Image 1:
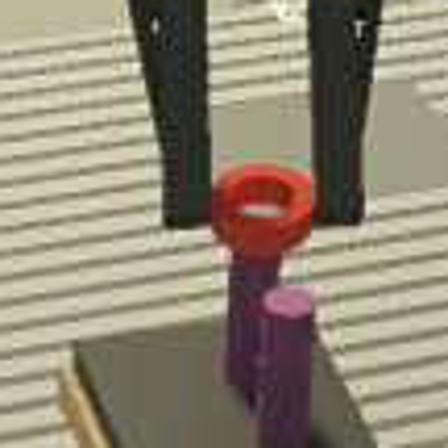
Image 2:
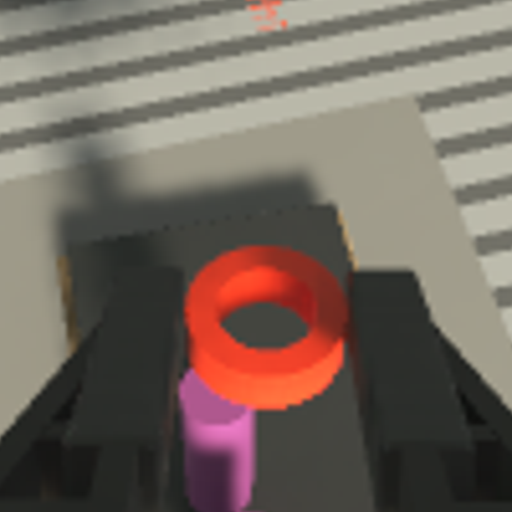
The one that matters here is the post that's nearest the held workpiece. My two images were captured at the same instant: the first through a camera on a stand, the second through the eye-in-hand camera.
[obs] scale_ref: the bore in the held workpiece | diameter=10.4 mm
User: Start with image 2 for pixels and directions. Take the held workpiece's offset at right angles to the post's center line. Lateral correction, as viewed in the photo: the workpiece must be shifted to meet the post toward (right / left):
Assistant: Left
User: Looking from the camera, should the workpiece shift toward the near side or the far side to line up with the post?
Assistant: Far side
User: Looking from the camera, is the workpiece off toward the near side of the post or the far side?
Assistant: Near side
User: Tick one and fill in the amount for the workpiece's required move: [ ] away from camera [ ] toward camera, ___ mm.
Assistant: Away from camera, 1 mm
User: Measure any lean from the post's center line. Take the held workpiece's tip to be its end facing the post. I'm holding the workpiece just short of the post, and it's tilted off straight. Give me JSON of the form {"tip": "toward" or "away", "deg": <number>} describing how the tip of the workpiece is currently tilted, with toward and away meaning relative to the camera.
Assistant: {"tip": "toward", "deg": 6}
